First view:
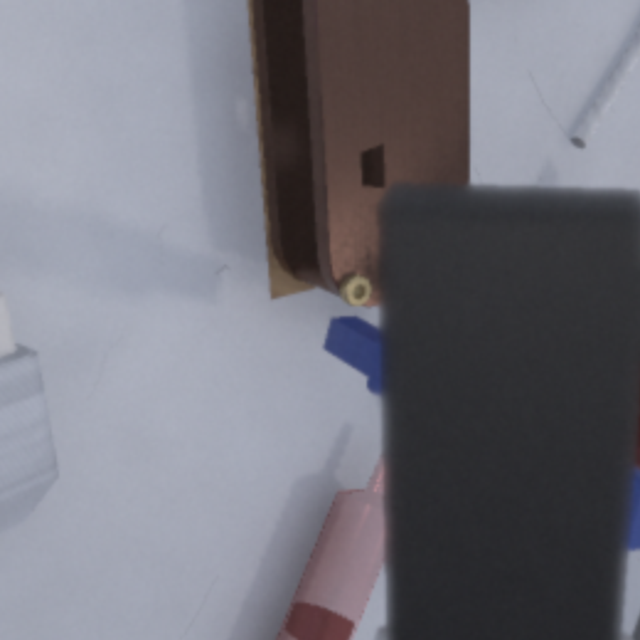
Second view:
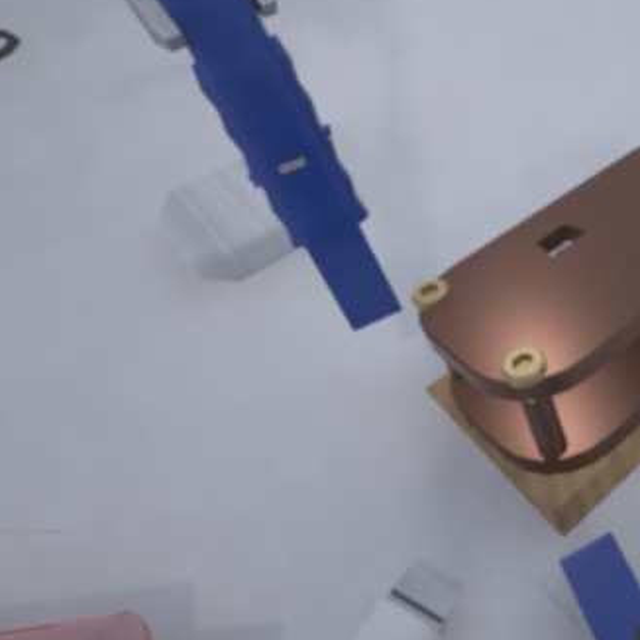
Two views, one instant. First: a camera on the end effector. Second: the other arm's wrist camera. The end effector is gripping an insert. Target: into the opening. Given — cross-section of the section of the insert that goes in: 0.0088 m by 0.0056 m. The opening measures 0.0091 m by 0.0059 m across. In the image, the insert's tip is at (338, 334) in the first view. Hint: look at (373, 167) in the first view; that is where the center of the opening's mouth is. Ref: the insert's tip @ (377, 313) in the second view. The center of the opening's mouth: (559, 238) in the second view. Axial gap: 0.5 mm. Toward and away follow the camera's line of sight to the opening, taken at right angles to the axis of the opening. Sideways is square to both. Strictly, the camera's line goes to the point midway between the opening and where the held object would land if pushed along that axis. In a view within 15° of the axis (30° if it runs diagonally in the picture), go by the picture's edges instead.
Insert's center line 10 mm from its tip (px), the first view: (363, 349)
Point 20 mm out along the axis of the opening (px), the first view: (437, 183)
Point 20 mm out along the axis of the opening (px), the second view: (533, 145)
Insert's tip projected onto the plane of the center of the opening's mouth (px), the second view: (378, 314)
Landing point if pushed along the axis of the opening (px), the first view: (336, 333)
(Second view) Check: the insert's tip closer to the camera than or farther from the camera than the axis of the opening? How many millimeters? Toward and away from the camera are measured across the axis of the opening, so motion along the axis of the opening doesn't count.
Closer, 2 mm
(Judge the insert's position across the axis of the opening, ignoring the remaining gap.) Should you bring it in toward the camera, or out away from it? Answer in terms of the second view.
Out away from it
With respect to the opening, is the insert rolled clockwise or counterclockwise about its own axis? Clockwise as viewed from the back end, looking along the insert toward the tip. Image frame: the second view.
Clockwise
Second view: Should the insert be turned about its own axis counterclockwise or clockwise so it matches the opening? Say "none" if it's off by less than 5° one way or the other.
Counterclockwise
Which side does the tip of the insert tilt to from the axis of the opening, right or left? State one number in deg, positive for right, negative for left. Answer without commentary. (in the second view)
+2
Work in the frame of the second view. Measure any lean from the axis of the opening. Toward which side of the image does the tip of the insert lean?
Right
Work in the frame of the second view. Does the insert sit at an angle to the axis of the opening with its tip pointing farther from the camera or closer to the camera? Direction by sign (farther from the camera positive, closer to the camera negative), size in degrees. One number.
-4
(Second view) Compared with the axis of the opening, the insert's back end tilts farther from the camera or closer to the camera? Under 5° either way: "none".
none
